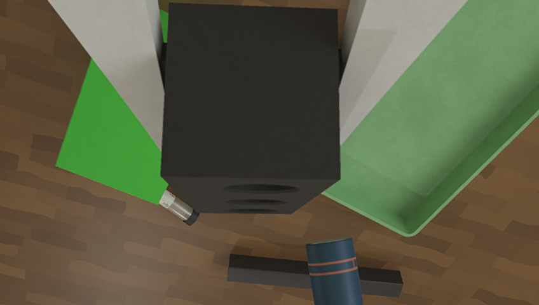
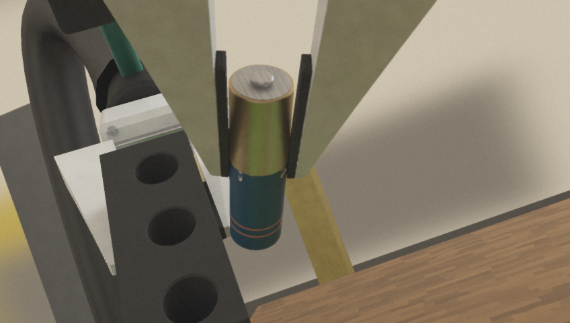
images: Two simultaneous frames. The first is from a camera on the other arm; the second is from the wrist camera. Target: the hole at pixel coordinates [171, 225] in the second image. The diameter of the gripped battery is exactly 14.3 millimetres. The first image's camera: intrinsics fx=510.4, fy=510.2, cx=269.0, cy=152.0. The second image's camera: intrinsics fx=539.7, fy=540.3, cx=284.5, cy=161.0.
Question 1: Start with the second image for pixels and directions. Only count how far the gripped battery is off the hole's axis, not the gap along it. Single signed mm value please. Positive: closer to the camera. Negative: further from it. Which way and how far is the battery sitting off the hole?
20

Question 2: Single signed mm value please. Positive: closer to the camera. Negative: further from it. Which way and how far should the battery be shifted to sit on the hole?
-20

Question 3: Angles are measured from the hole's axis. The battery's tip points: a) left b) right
a

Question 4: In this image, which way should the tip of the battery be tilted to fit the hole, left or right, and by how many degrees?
Right, 9 degrees

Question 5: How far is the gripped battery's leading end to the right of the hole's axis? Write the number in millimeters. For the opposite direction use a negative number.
23

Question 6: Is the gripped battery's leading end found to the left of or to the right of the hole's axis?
Right
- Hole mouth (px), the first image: [256, 202]
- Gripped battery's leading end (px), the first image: [328, 240]
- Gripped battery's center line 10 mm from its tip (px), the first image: [333, 274]
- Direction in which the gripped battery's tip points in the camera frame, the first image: [-0.14, -0.98, 0.13]
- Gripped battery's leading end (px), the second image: [255, 230]
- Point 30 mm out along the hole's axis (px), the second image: [144, 154]
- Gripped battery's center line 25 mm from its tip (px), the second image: [258, 165]
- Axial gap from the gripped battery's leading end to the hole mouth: 9 mm
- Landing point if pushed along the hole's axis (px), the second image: [259, 250]
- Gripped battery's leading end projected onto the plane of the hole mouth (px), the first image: [328, 210]
